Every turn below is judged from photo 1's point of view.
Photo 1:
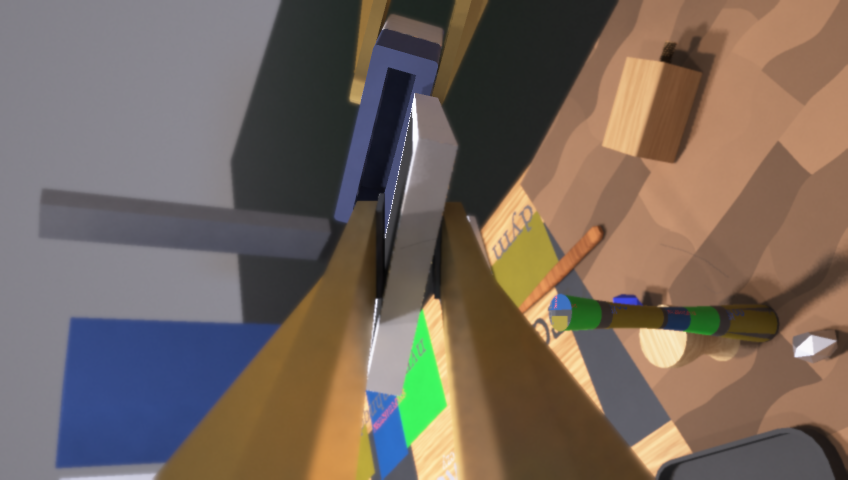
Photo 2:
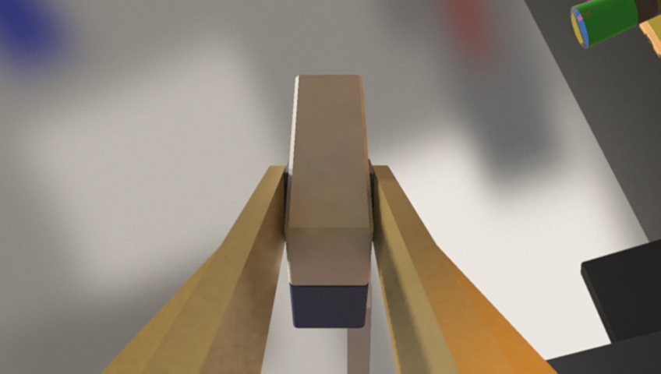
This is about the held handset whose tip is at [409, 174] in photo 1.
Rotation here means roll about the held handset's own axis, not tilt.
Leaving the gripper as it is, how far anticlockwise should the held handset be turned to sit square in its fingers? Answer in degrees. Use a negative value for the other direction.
11
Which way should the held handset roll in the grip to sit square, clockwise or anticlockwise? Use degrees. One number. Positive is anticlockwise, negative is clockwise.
11
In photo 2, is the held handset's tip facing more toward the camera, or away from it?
Toward
